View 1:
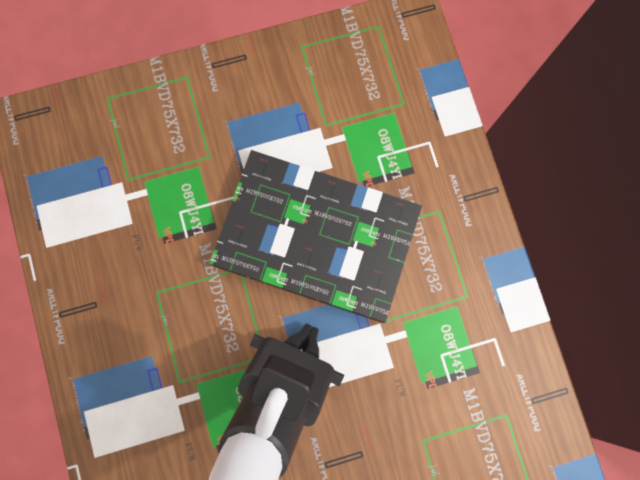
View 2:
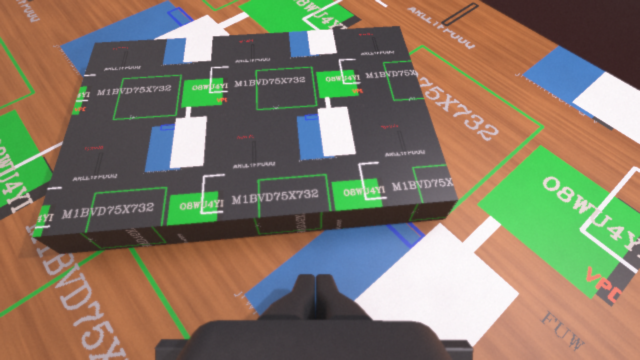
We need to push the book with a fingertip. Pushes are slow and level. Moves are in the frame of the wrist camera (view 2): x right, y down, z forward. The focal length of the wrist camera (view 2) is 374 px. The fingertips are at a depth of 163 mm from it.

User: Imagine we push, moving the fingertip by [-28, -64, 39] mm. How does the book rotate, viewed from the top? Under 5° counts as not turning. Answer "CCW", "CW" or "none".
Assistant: none

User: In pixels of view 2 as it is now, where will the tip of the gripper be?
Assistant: [264, 156]

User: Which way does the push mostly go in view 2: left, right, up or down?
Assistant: up

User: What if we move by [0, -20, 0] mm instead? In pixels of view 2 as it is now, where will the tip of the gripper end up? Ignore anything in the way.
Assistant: [315, 251]

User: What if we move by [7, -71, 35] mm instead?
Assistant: [329, 143]
